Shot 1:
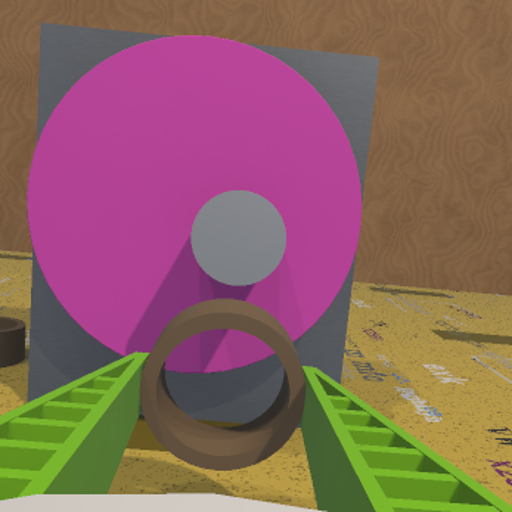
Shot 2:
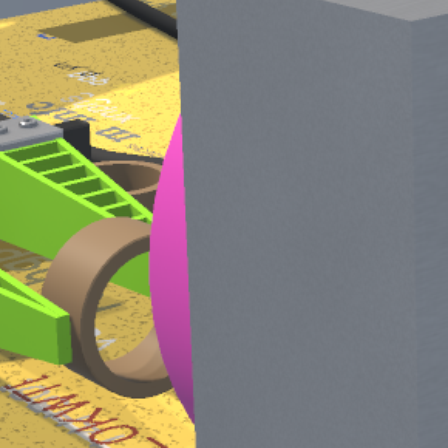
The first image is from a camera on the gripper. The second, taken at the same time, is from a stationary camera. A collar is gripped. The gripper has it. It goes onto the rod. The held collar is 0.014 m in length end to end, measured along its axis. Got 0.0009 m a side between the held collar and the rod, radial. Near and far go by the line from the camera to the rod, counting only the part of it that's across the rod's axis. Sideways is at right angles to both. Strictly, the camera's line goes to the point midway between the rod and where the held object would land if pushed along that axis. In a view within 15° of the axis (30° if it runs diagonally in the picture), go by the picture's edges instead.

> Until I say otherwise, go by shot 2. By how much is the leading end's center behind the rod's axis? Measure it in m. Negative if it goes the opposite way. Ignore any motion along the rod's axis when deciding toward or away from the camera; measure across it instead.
0.015
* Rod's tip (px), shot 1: (238, 238)
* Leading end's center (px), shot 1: (224, 370)
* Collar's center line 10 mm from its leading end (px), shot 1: (223, 386)
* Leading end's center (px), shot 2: (152, 316)
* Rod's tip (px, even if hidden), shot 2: (227, 215)
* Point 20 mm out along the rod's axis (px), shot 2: (160, 188)
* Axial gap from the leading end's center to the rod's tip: 0.026 m
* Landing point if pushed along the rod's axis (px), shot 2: (235, 359)
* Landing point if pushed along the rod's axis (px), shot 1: (227, 342)
